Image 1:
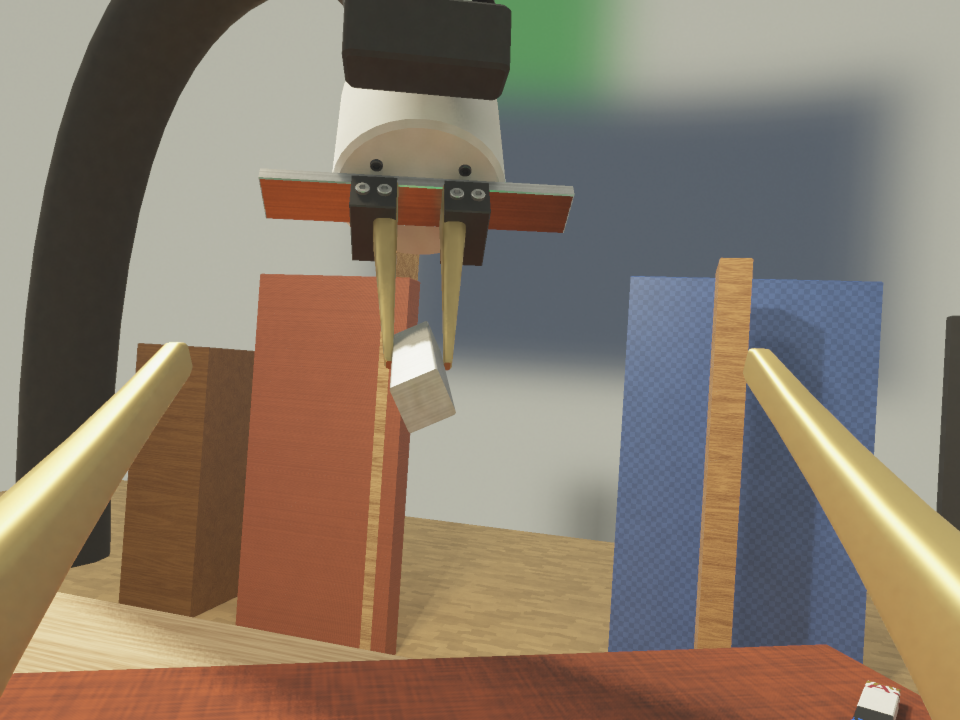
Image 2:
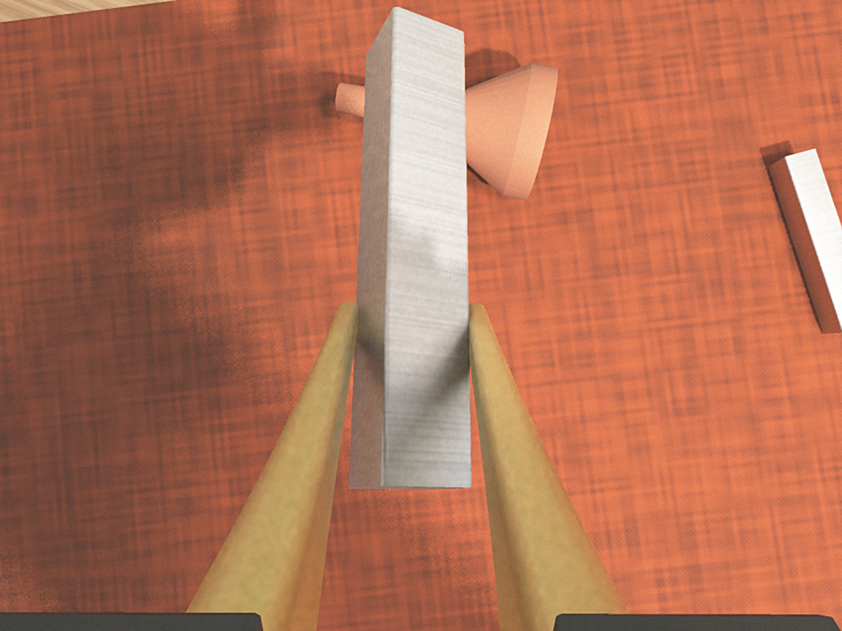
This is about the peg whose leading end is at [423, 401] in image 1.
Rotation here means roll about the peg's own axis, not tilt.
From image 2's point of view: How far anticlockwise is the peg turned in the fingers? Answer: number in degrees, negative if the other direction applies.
-25.0
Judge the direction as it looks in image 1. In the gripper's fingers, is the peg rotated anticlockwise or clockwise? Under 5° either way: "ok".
anticlockwise
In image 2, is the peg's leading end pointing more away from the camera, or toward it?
away
